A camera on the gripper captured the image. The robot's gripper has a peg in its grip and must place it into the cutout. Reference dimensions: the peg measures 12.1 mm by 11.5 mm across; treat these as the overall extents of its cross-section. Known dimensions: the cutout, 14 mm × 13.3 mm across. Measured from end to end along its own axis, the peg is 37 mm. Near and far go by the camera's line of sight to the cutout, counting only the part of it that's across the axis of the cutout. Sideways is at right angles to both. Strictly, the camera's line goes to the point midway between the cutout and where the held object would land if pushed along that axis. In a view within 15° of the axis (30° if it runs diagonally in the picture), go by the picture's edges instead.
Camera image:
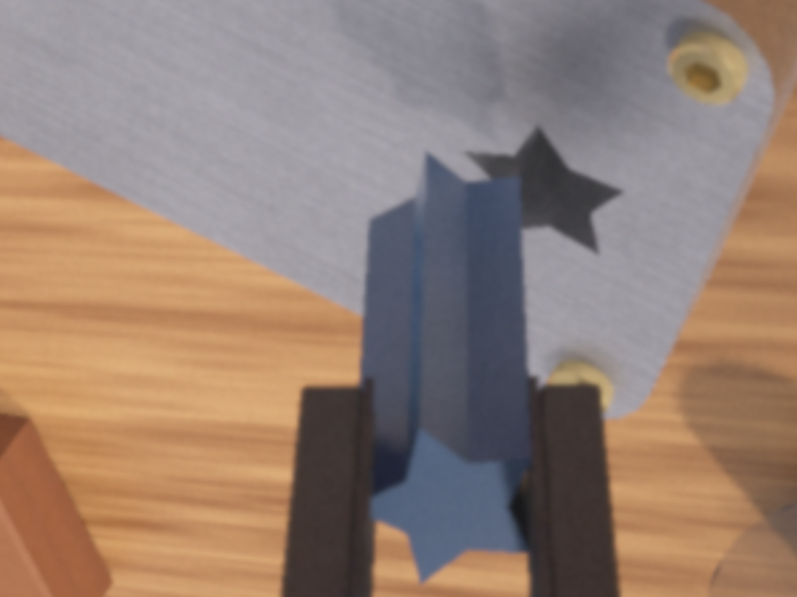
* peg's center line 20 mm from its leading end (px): (451, 362)
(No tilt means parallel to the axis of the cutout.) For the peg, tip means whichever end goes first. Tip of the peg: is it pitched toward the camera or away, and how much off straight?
Away, 27°
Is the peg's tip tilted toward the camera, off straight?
No.
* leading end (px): (451, 219)
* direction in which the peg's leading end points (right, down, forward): [-0.06, -0.42, 0.91]
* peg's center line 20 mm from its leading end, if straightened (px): (333, 409)
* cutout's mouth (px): (545, 191)
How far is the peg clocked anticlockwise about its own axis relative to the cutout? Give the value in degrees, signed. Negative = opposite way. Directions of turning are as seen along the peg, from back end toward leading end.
15
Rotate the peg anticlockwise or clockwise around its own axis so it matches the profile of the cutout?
clockwise
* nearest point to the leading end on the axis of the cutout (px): (507, 255)
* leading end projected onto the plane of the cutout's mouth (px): (491, 156)
